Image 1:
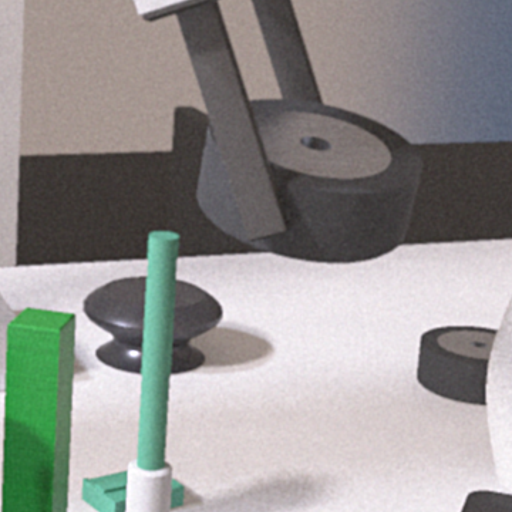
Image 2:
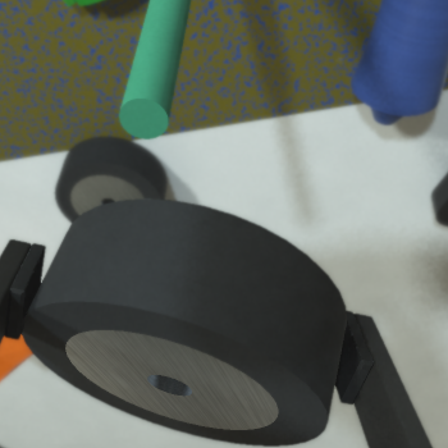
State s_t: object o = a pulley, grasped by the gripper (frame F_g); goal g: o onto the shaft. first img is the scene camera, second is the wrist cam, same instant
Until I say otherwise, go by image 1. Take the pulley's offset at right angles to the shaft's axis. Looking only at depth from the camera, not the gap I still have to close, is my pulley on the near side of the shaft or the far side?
It's on the far side.
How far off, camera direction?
8 mm too far from the camera.
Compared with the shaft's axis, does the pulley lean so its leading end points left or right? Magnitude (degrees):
left, 6°
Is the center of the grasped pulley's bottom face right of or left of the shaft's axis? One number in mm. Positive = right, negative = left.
32
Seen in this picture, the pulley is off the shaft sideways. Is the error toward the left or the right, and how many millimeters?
Toward the right, 32 mm
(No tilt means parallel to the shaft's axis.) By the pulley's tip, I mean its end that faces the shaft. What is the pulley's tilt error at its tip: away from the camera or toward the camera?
The tip is off by 12° away from the camera.
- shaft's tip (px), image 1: (164, 235)
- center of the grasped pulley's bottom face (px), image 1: (300, 212)
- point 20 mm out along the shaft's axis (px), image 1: (168, 154)
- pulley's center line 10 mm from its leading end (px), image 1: (308, 175)
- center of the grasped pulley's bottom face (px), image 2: (201, 290)
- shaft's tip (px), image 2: (143, 119)
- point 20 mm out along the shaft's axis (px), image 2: (120, 222)
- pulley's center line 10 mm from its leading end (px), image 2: (184, 339)
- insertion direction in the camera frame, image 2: [0.09, -0.79, 0.61]
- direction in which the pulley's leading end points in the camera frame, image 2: [0.29, -0.82, 0.49]
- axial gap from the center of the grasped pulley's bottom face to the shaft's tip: 6 mm
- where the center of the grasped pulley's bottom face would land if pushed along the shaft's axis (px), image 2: (203, 265)
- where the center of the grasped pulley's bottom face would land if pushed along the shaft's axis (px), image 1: (298, 235)
